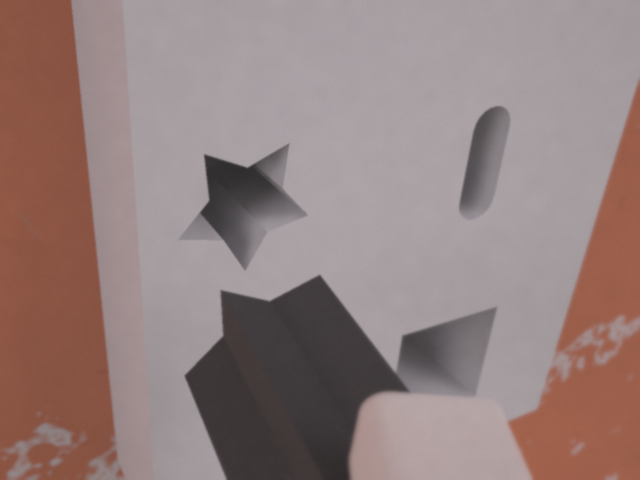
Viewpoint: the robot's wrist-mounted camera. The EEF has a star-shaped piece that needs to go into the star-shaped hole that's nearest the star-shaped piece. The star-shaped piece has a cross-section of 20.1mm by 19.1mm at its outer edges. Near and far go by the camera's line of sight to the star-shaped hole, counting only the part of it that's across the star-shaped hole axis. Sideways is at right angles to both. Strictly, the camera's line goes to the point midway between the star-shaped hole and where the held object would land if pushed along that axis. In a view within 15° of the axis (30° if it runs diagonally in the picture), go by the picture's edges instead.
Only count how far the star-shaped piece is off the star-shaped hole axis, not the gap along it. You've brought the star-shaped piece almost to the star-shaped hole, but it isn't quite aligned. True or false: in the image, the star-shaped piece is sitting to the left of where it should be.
True

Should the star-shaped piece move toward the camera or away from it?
toward

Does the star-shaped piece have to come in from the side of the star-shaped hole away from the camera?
Yes

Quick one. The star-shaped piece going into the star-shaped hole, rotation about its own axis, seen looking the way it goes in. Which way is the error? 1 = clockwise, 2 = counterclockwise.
1

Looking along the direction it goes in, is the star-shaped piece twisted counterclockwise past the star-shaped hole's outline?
No.

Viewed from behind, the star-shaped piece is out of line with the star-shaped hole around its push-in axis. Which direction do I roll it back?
Counterclockwise

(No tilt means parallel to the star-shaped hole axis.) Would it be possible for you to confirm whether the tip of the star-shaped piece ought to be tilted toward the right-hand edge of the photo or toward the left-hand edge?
It ought to be tilted toward the left-hand edge.

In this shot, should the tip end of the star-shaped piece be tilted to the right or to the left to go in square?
It should be tilted to the left.

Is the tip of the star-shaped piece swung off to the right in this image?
Yes.
